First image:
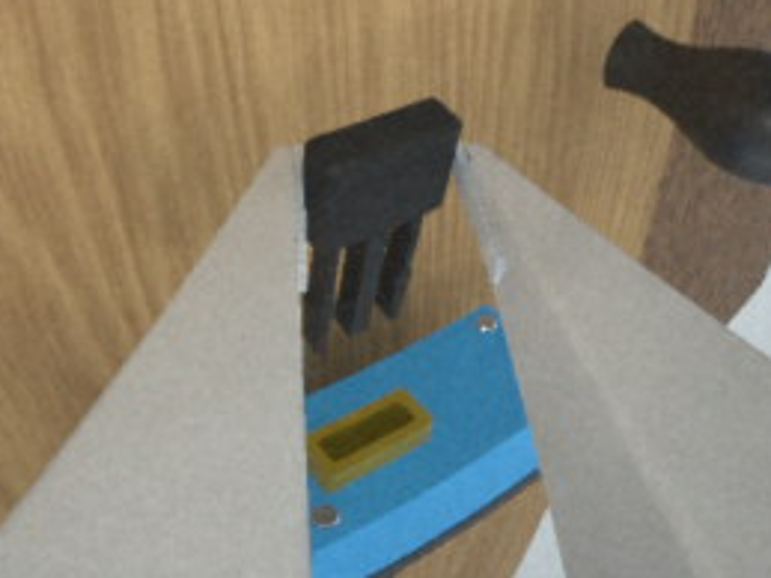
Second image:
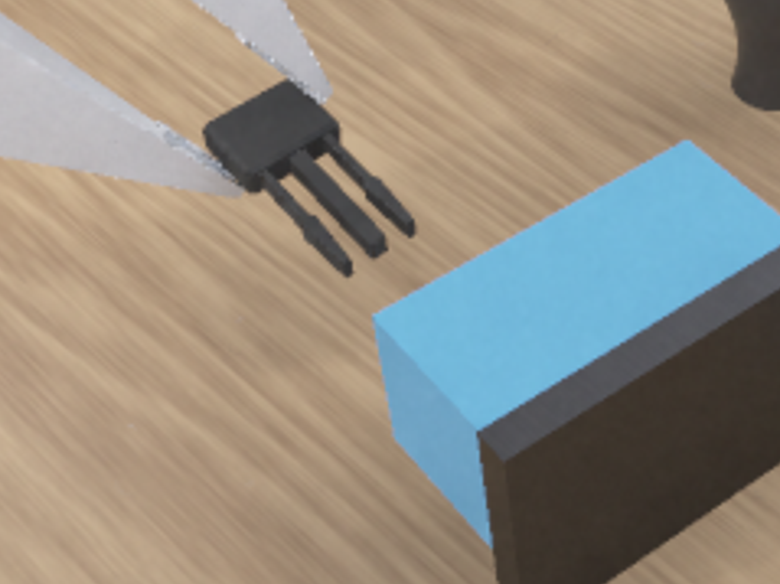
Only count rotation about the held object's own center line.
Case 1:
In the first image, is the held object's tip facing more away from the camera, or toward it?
away
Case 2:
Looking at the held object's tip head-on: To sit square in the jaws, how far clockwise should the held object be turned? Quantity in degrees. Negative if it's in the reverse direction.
-28
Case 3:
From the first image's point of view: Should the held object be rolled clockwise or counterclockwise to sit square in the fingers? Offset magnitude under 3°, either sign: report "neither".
clockwise
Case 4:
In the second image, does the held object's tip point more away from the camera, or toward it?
toward
